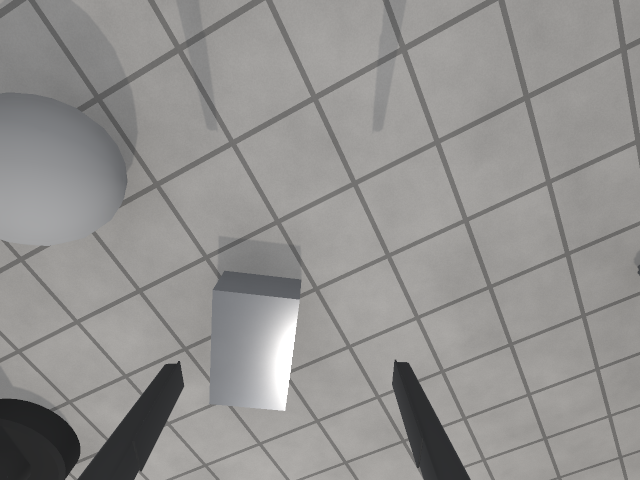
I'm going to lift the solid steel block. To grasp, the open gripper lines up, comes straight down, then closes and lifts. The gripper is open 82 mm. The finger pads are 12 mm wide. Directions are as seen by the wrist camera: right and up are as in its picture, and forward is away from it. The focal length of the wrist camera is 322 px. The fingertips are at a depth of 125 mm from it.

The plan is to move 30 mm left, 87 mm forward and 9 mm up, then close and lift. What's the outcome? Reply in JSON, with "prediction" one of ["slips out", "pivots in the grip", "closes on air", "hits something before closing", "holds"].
{"prediction": "pivots in the grip"}

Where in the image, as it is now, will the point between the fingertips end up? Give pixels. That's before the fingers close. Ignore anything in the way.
(255, 304)

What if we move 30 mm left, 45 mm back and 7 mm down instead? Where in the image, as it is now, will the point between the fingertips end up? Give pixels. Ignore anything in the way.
(150, 473)

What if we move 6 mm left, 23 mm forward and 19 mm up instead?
(280, 310)

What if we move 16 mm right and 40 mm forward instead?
(327, 340)

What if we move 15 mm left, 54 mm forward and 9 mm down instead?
(270, 348)

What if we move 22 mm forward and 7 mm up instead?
(293, 338)

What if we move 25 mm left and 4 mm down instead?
(223, 383)

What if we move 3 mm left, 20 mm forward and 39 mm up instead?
(286, 268)

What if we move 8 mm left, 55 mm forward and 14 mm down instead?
(284, 356)
